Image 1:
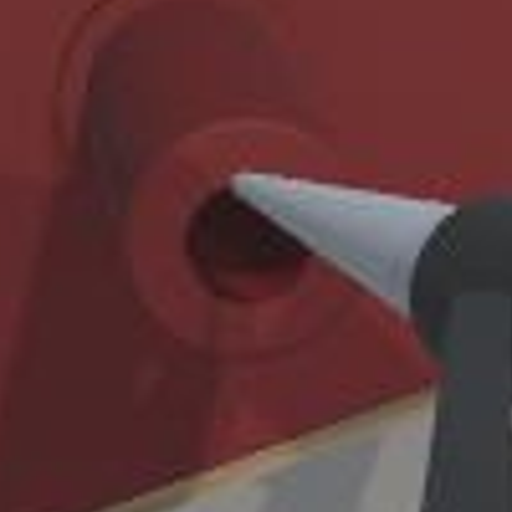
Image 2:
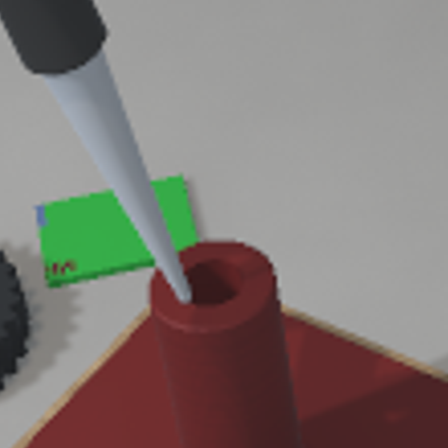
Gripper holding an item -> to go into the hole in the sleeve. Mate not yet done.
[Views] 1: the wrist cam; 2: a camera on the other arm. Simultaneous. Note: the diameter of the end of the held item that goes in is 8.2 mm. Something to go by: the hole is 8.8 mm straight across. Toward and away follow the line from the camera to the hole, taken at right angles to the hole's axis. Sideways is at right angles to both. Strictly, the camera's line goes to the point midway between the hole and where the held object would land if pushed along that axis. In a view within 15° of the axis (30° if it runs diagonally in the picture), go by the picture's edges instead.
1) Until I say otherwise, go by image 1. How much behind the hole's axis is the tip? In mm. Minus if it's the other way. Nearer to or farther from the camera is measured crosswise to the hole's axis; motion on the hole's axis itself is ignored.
-4.2
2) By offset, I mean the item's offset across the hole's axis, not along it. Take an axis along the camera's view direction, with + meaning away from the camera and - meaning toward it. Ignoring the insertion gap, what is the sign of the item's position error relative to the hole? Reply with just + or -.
-
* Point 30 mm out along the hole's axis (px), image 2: (179, 109)
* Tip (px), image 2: (186, 298)
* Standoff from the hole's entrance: 0.4 mm
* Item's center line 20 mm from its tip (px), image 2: (128, 179)
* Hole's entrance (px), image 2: (211, 282)
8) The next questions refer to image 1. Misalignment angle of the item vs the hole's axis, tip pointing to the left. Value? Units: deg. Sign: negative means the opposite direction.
15
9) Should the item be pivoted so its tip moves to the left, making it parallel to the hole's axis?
No
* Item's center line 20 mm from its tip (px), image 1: (357, 231)
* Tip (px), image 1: (243, 183)
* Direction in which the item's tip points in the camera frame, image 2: [0.28, 0.79, 0.55]
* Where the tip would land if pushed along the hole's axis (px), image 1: (242, 182)
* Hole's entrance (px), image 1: (248, 243)
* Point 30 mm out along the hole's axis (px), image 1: (309, 392)
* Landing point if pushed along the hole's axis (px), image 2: (186, 300)
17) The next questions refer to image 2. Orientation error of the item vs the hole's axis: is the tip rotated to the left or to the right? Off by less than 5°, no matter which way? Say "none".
Right
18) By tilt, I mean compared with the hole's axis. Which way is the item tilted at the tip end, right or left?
Right
